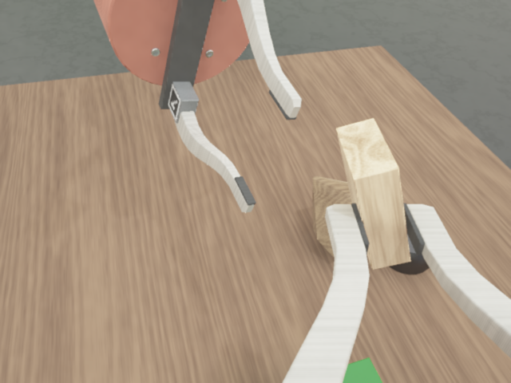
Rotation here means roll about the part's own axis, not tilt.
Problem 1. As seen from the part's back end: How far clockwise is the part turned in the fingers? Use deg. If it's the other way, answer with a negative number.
-18
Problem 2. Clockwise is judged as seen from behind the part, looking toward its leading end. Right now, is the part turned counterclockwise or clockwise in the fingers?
Counterclockwise
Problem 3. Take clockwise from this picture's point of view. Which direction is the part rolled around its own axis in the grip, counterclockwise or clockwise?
Counterclockwise
